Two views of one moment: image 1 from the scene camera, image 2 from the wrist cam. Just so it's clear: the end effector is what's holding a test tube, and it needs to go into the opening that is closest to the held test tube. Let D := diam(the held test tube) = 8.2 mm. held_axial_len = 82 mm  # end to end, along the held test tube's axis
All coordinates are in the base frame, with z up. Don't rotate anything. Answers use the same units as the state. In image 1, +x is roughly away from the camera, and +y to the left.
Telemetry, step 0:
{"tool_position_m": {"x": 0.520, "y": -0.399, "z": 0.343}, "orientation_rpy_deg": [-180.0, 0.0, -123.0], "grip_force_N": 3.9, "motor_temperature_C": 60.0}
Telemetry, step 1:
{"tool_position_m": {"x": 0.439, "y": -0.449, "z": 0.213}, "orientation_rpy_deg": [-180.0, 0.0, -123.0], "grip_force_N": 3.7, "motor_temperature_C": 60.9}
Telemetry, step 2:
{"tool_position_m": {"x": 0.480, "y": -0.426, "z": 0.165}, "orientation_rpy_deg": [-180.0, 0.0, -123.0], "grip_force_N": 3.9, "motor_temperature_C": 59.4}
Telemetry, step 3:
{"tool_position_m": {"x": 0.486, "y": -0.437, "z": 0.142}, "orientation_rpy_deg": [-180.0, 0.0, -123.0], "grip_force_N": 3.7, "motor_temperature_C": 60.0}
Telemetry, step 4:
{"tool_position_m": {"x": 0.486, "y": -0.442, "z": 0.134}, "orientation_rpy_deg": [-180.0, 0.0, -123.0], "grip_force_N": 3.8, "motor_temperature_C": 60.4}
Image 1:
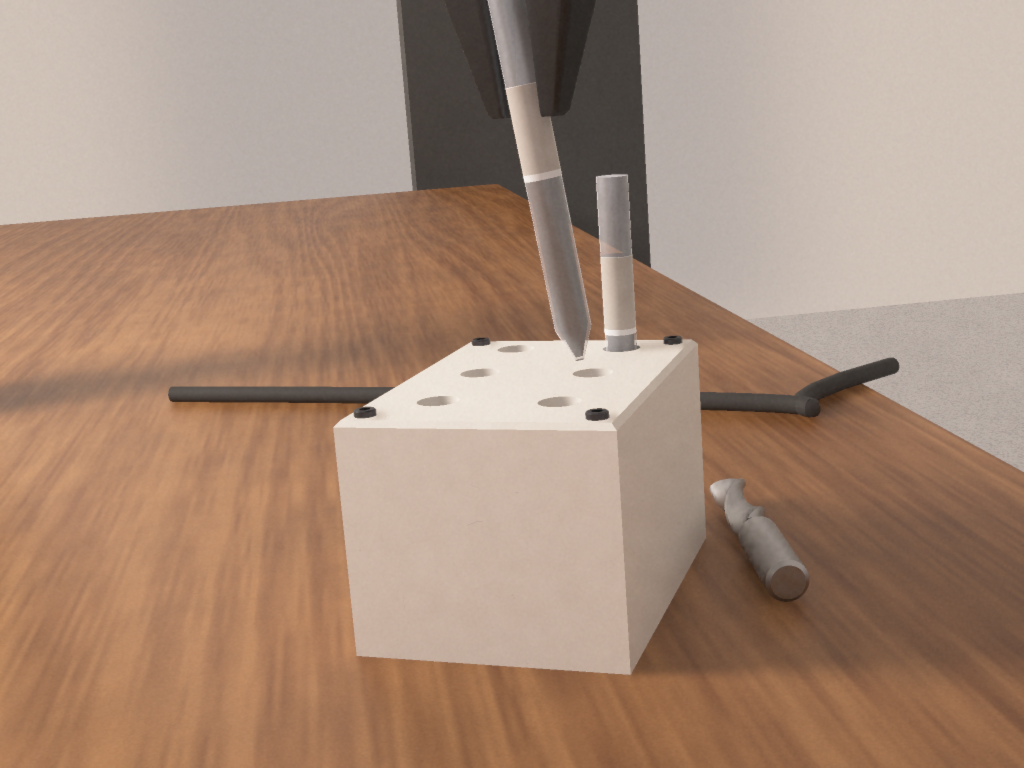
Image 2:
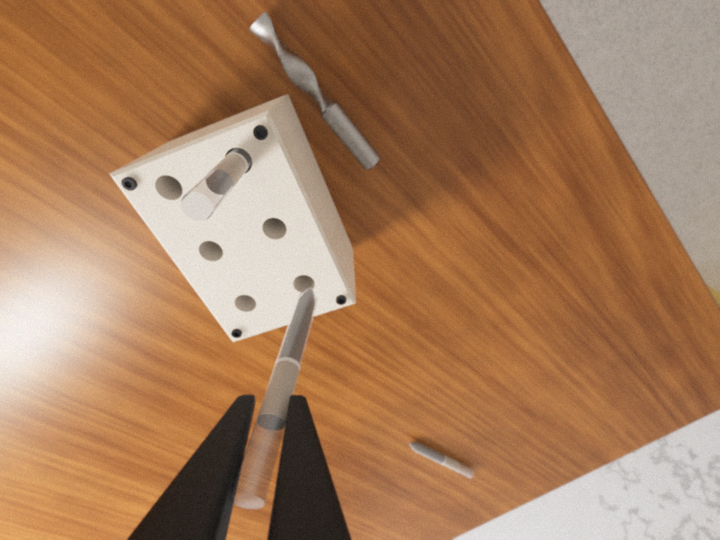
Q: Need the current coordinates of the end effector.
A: {"x": 0.486, "y": -0.442, "z": 0.134}

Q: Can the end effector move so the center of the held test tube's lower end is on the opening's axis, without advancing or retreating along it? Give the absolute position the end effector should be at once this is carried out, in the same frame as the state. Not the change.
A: {"x": 0.485, "y": -0.437, "z": 0.134}

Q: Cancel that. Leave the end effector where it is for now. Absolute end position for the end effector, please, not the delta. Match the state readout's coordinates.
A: {"x": 0.486, "y": -0.442, "z": 0.134}

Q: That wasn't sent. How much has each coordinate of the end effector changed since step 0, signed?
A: {"x": -0.034, "y": -0.043, "z": -0.209}
